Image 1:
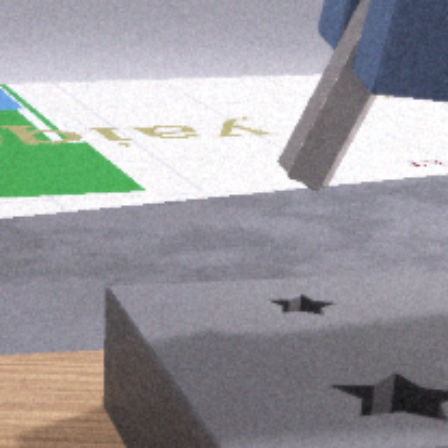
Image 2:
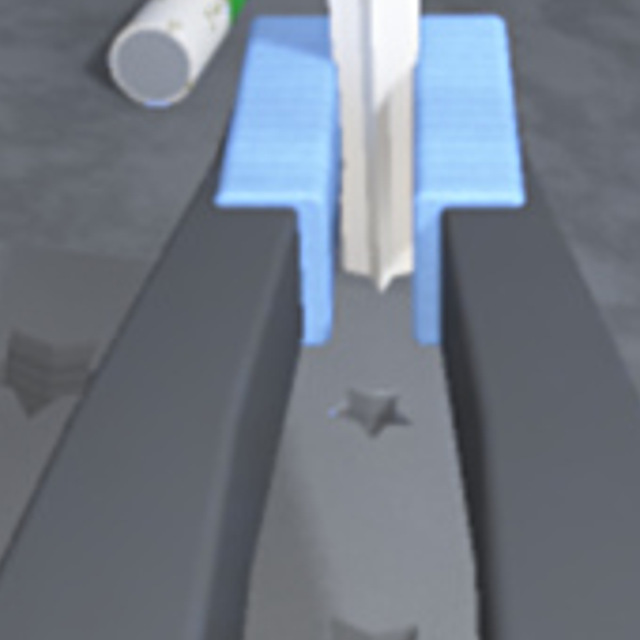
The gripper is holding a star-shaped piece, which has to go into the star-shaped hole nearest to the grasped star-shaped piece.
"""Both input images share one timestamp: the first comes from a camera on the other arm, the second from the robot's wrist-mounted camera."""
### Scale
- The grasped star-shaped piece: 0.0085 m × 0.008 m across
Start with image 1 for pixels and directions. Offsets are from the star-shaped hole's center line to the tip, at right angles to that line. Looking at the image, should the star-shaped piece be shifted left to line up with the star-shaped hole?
No

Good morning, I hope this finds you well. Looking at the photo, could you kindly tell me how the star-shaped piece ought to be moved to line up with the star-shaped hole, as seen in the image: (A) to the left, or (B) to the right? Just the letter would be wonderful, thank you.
B

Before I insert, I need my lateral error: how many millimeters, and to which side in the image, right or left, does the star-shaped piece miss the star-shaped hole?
2 mm, left

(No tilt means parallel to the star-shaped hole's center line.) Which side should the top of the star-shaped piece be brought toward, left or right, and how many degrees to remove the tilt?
Left, 24°

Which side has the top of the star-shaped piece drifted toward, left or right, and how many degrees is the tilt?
Right, 24°

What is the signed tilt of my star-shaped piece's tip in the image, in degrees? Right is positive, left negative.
-24°

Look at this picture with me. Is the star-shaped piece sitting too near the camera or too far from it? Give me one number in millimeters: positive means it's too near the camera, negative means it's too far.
+3 mm
